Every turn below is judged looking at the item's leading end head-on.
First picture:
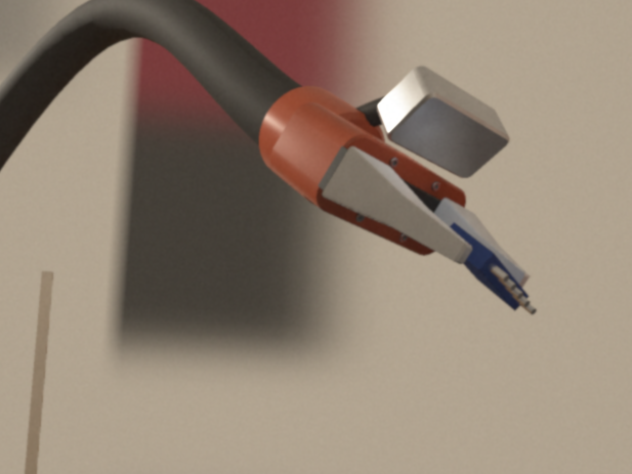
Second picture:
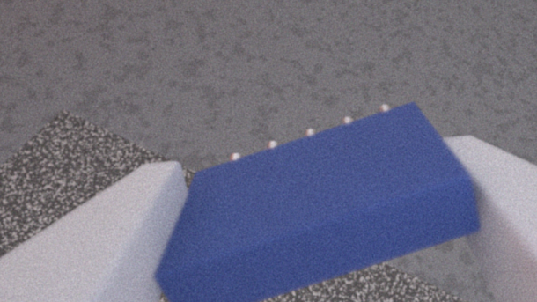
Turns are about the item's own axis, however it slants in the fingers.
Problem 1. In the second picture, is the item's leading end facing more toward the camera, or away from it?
Away
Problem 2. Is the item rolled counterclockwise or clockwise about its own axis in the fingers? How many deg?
Clockwise, 14 degrees
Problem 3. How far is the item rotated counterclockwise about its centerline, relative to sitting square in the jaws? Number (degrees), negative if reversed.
-14
